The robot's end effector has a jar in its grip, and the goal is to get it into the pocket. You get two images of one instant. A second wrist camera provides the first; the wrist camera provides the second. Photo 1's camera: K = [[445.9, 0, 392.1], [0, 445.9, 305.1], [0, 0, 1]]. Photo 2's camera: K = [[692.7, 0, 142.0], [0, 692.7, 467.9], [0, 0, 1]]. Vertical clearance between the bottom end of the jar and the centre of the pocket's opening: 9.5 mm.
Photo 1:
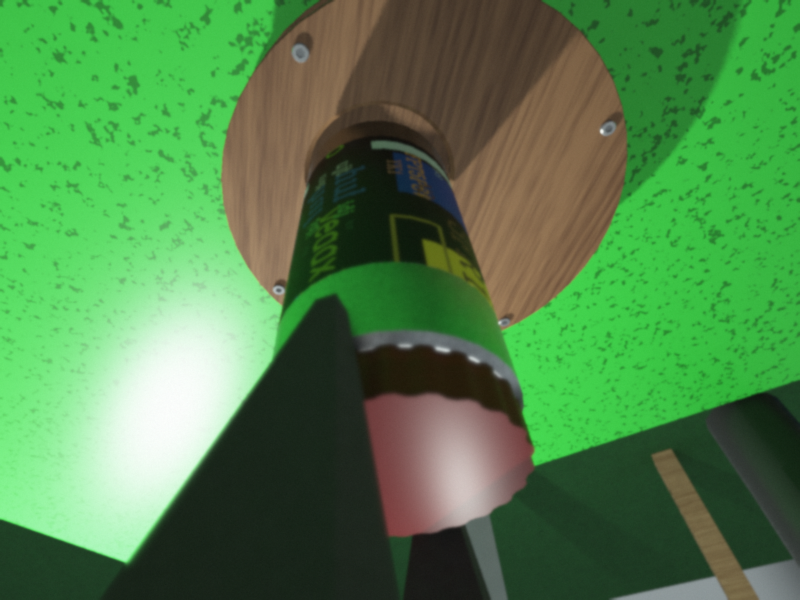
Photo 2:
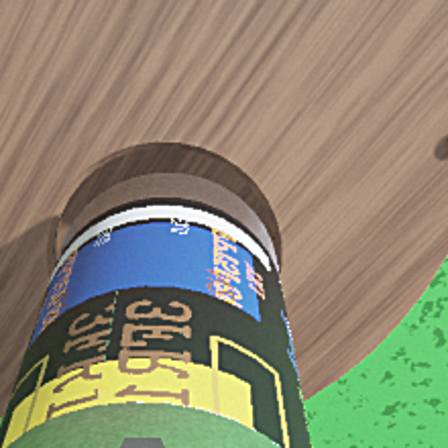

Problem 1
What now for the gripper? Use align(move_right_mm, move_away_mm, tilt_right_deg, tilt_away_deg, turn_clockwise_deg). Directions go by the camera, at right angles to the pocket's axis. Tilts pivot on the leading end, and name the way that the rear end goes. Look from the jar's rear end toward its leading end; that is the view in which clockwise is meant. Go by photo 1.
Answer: align(1.4, -0.3, 0, 0, 0)
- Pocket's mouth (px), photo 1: (380, 179)
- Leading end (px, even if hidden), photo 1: (377, 190)
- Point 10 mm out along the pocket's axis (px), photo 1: (381, 189)
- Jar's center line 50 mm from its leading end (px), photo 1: (382, 253)
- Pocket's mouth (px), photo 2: (163, 265)
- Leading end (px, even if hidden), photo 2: (167, 281)
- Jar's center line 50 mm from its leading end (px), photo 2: (159, 383)
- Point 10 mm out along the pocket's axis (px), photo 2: (162, 281)
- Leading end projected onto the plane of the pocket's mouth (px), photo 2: (168, 266)
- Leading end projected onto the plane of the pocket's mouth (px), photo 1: (377, 180)
